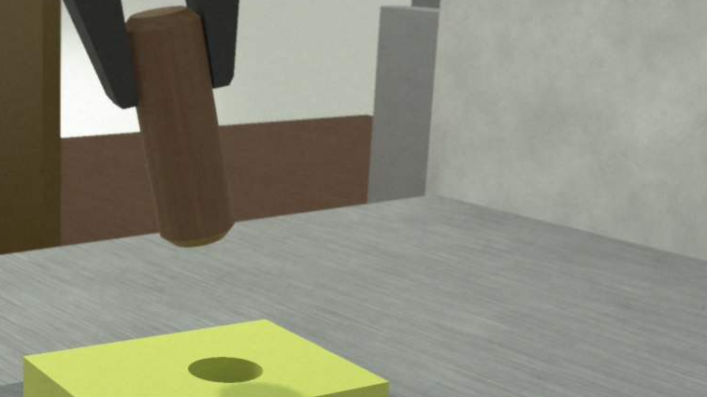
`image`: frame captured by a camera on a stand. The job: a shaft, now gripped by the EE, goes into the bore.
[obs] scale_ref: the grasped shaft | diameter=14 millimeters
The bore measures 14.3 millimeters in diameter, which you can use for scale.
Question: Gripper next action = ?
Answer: Swing the shaft's top 11° right and 5° away from the camera, pivoting on its leading end. Move the shaft 6 mm right and 1 mm towards the camera. Then guide it straight in.

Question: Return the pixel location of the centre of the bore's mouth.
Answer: (225, 369)

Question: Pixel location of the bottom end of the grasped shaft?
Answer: (199, 237)

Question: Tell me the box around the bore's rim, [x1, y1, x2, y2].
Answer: [188, 357, 263, 382]

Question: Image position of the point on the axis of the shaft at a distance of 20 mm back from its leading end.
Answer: (180, 132)

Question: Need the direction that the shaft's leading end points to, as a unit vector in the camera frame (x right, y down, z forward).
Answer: [0.15, 0.93, 0.34]

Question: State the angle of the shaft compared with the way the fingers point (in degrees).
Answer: 0

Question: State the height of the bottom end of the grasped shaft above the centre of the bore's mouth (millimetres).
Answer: 25

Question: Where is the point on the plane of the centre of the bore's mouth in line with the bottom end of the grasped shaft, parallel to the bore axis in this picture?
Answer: (195, 367)
